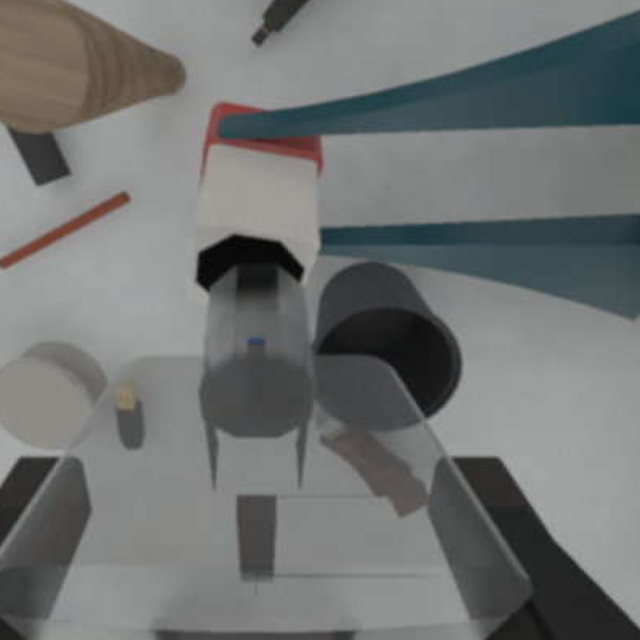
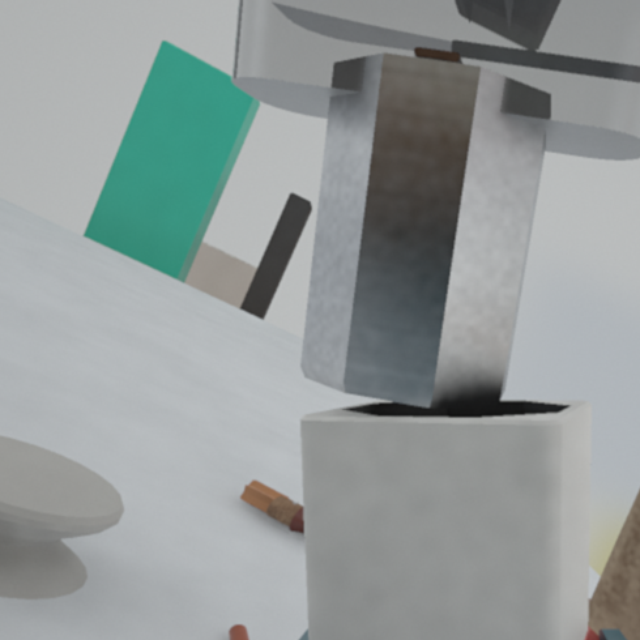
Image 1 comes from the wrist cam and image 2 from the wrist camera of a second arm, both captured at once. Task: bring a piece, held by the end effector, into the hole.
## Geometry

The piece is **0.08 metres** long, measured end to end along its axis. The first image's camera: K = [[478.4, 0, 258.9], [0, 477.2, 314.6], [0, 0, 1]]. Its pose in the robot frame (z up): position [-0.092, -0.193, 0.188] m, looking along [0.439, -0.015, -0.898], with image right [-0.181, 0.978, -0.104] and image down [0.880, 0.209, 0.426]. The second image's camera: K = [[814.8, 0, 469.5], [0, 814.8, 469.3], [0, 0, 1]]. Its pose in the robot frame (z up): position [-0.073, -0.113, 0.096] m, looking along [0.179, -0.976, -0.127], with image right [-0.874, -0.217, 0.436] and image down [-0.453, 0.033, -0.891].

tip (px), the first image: (257, 299)
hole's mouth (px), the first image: (249, 275)
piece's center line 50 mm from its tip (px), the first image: (256, 515)
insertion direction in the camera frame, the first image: [0.05, -0.78, 0.62]
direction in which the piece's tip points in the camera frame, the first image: [0.00, -0.67, 0.74]
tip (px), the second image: (405, 389)
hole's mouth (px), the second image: (458, 407)
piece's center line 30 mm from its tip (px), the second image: (447, 86)
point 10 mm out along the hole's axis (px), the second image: (457, 313)
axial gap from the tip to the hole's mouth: 2.1 mm
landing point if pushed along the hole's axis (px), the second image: (405, 408)
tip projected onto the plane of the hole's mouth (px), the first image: (257, 292)

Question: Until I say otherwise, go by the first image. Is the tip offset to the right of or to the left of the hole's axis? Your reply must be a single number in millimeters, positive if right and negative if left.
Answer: 2.3

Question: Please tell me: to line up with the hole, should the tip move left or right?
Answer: left

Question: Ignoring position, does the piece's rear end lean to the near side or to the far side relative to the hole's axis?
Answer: near side

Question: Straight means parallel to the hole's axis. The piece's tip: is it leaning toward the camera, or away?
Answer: away

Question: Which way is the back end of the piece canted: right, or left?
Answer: It's canted right.

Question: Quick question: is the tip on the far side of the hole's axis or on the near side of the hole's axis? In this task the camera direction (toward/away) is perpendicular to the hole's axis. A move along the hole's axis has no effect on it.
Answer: far side

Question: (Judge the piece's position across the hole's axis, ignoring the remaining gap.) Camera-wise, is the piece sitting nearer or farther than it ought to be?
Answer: farther
